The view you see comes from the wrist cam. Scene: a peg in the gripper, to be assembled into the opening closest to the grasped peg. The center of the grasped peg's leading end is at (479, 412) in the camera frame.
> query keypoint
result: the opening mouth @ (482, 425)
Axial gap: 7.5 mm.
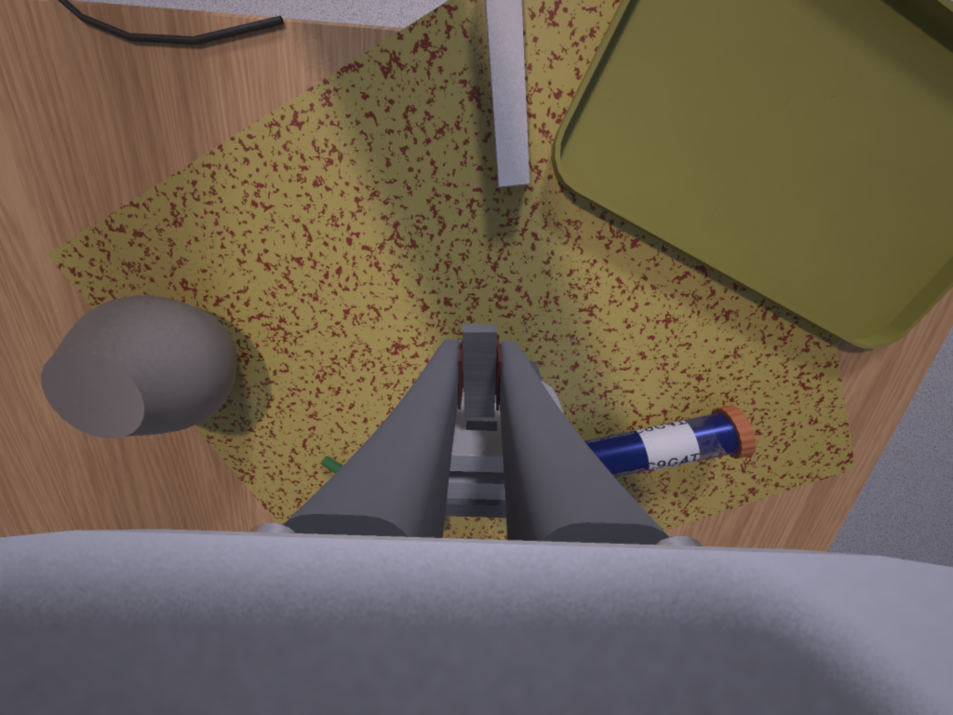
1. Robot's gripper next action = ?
Tilt the peg's rear end 10.2° away from the viewer, pivoting on its tip. Move the peg 1.1 mm to the right and 3.4 mm away from the viewer. Then slide it straight in.
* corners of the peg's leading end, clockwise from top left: (464, 407), (494, 407), (494, 417), (464, 417)
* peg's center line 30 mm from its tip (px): (479, 337)
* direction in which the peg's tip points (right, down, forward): [0.00, 0.85, 0.53]
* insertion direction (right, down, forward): [-0.02, 0.93, 0.37]
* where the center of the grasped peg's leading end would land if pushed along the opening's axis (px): (478, 430)
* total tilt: 10.3°
